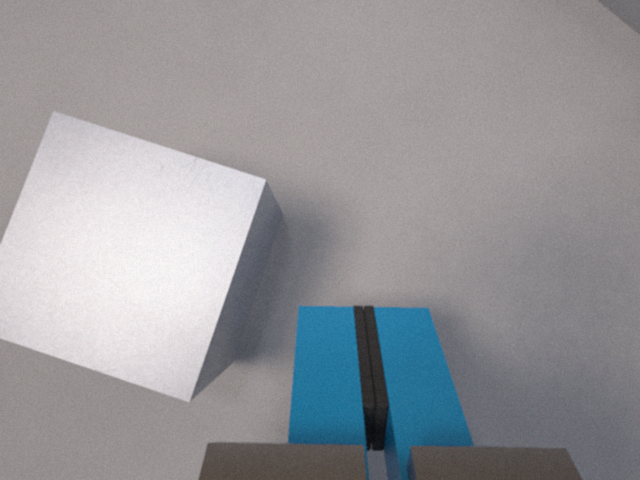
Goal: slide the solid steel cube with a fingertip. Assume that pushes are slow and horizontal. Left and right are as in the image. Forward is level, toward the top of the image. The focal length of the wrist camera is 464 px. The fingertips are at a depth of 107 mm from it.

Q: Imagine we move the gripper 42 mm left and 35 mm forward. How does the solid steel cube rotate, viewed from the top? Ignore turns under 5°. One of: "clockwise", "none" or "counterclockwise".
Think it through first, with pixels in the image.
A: The push goes from [361, 325] to [184, 178].
In the image, it goes mostly left.
The center of mass is at [159, 258].
The push's line passes above the center of mass.
Pushing left, above the center of mass, turns it counterclockwise.
Answer: counterclockwise

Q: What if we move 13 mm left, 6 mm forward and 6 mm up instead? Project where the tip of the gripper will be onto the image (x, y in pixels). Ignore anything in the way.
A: [306, 299]

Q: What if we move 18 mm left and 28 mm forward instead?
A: [285, 208]
